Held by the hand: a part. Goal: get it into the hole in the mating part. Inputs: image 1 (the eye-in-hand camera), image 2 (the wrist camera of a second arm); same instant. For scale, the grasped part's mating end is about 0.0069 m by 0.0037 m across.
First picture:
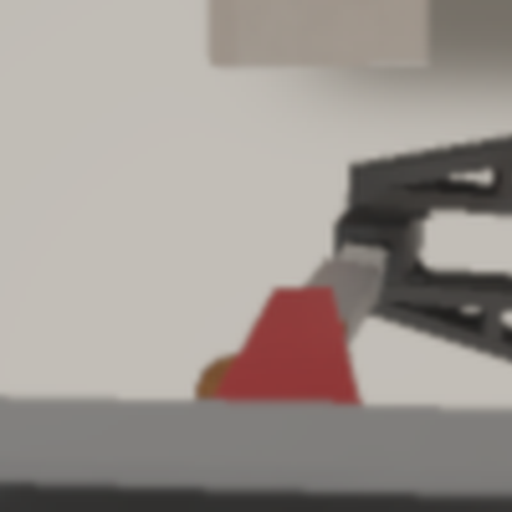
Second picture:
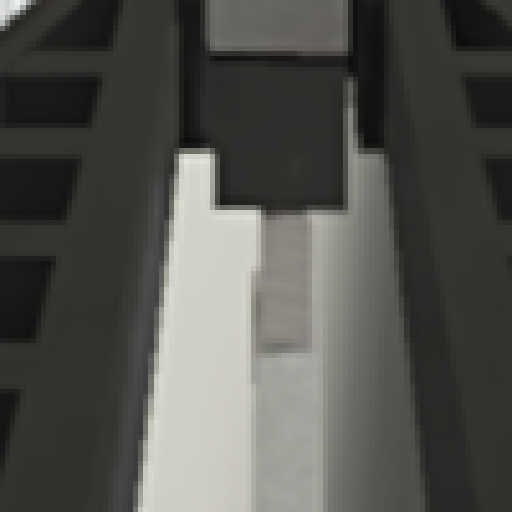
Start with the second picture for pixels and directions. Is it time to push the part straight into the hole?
Not yet. Roll the part 5 deg counterclockwise, as seen from its rear end. Then slide it straight in.
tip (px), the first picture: (366, 257)
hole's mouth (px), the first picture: (368, 253)
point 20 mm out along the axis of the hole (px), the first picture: (345, 287)
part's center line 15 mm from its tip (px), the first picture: (348, 283)
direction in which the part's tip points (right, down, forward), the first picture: [0.23, -0.37, 0.90]
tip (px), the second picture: (283, 186)
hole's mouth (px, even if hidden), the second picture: (283, 158)
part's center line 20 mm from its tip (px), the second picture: (285, 395)
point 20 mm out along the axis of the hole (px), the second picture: (285, 371)
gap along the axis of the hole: 2.5 mm
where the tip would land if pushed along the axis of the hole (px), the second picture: (283, 158)
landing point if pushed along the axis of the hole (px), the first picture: (368, 253)
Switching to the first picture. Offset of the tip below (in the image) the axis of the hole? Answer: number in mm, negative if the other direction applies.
0.0
